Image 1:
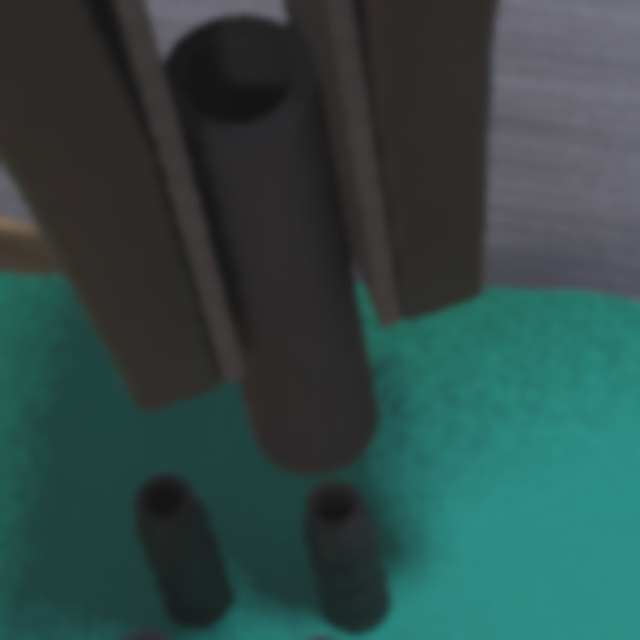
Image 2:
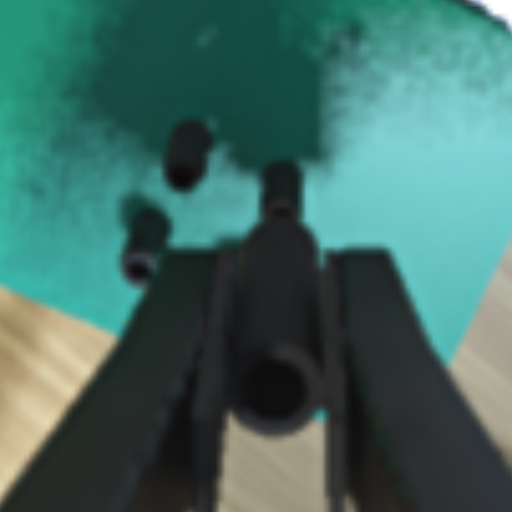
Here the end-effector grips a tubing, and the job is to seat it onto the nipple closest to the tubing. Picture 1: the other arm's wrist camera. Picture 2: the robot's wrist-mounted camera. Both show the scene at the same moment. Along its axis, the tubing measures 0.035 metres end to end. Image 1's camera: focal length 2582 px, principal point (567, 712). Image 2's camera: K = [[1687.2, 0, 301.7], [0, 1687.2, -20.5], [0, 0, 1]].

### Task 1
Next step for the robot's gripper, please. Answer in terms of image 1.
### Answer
It's lined up and straight, so guide it straight on.
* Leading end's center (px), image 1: (315, 421)
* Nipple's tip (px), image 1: (334, 505)
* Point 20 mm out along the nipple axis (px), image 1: (300, 352)
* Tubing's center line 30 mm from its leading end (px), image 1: (252, 141)
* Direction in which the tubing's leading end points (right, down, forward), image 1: [0.02, 0.39, 0.92]
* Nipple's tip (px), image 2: (281, 218)
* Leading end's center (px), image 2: (279, 252)
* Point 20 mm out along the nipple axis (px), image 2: (278, 279)
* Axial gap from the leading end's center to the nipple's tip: 12 mm
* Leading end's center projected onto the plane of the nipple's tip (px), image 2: (281, 218)
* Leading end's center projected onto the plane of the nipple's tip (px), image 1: (334, 506)
